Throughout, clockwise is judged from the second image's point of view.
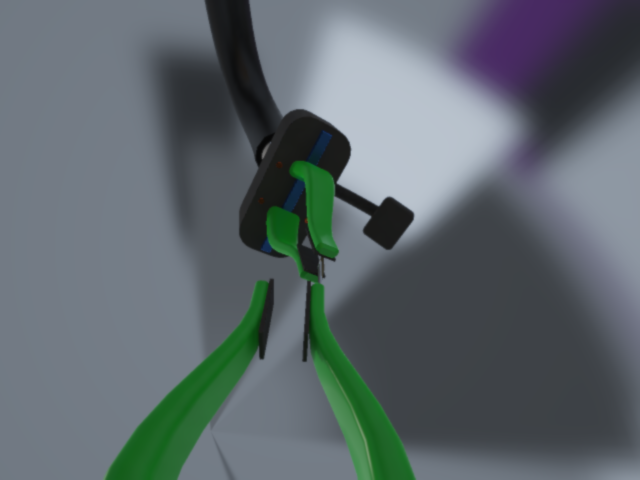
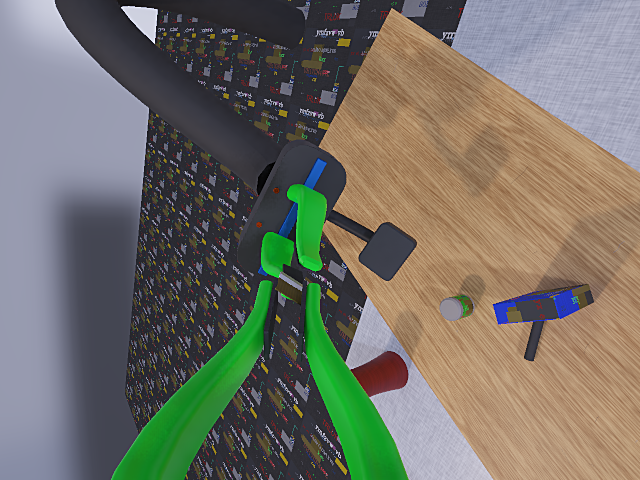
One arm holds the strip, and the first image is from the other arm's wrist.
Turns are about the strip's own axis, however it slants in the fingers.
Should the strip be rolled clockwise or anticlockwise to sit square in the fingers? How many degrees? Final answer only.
Anticlockwise, 31 deg
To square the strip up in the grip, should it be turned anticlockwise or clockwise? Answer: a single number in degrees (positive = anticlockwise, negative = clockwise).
31
